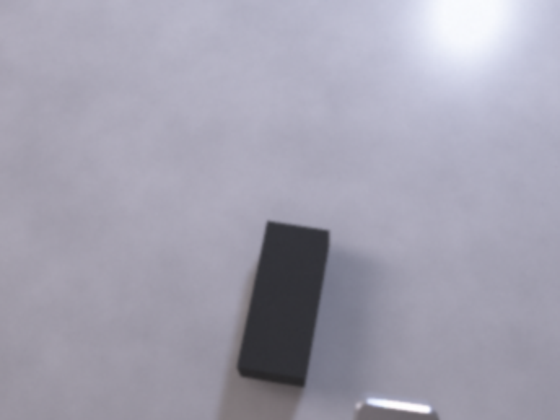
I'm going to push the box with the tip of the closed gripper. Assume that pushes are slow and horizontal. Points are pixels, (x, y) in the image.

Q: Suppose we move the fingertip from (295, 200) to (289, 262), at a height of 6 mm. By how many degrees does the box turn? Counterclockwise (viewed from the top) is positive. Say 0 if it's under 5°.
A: 0

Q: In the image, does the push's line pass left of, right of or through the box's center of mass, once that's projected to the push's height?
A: Through it

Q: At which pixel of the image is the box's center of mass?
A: (285, 302)

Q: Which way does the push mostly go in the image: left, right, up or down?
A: down
